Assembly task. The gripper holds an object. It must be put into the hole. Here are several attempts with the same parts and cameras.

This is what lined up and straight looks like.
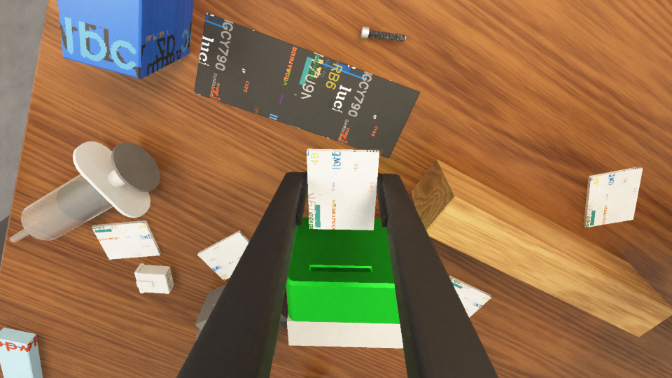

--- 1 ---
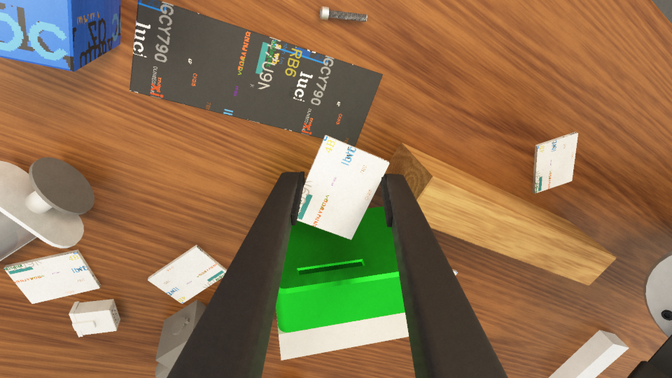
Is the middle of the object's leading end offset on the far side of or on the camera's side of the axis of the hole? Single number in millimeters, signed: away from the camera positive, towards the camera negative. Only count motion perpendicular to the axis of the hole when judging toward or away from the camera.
4.1
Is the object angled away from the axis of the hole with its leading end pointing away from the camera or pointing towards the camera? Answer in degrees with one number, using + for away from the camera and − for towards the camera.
-11
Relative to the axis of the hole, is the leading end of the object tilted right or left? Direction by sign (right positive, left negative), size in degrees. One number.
-24
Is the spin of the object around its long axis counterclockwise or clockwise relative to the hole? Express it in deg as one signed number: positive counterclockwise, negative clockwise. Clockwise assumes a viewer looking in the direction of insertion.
-10
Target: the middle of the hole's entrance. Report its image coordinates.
(331, 266)
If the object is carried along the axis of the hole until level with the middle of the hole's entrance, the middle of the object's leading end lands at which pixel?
(321, 259)
